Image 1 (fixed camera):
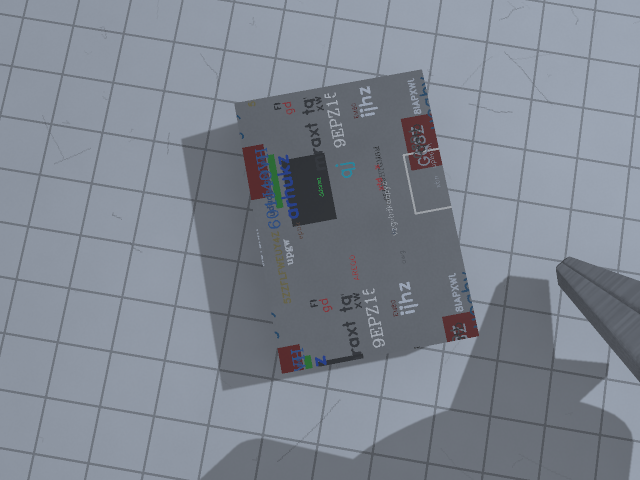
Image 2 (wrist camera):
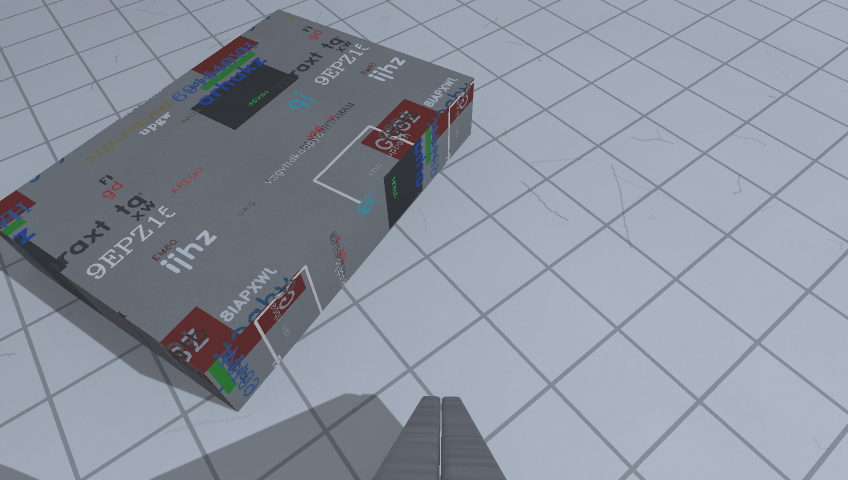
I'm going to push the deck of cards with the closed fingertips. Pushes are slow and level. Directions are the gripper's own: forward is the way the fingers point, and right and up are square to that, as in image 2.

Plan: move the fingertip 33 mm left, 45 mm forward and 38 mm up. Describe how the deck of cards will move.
It slides, and turns counterclockwise by about 10° (seen from above).

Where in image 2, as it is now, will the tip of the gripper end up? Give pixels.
[313, 187]

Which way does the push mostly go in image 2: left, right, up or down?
up

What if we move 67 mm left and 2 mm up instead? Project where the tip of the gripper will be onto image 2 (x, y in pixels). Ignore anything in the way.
[83, 406]
